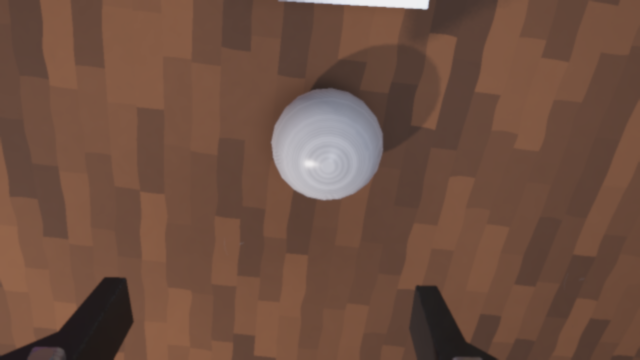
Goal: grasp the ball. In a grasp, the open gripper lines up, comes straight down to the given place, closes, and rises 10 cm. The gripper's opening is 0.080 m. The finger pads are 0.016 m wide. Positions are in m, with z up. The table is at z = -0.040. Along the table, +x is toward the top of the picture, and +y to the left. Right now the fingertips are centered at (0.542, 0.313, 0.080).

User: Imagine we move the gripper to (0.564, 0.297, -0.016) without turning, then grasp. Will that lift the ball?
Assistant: Yes.

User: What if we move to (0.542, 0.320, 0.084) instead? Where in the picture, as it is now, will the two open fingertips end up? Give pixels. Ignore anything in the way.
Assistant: (98, 310) and (389, 318)

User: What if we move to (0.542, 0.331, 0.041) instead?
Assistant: (121, 230) and (343, 236)

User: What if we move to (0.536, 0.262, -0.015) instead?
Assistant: (314, 180) and (480, 186)

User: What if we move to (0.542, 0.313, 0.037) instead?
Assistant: (173, 225) and (390, 231)

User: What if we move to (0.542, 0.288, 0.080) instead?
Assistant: (220, 300) and (500, 307)

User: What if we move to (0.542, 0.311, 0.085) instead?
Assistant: (129, 314) and (423, 322)

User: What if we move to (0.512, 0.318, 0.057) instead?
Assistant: (154, 326) and (379, 332)

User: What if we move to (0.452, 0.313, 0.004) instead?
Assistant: (215, 344) and (370, 348)
